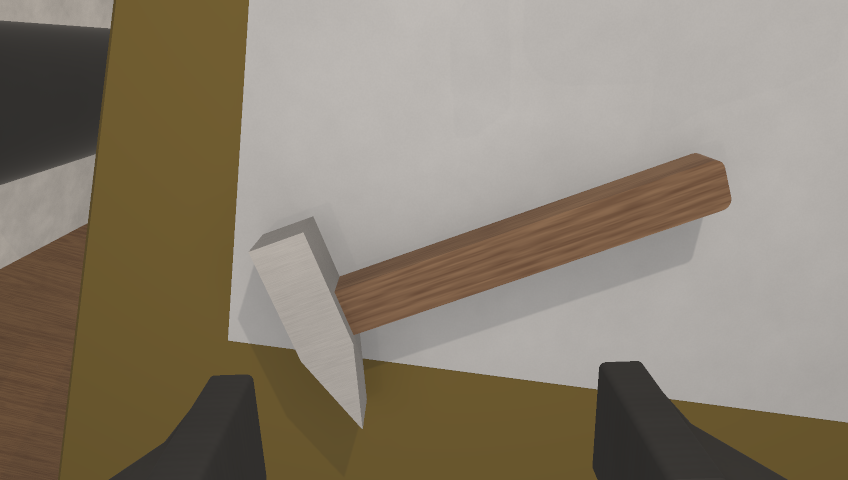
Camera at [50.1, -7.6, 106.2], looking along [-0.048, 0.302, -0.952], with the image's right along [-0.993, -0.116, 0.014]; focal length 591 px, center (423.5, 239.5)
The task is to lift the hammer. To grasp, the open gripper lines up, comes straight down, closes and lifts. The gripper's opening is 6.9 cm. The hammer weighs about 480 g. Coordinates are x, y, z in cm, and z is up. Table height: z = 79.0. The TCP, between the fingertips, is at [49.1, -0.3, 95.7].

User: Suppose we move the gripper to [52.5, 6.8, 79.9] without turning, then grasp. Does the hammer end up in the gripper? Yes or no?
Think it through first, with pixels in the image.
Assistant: Open fingertips: [266, 349] and [405, 345]
Their height above the table: 0.9 cm
Way in: clear.
The fingers overlap it by 1.7 cm from their tips.
Width at the pads: 2.8 cm
Once gripped, the pads press on it about 10° from head-on.
Weight: about 480 g
Center of mass: [339, 303], 2.5 cm horizontally from the middle of where it's gripped
The pads can hold that.
Answer: Yes
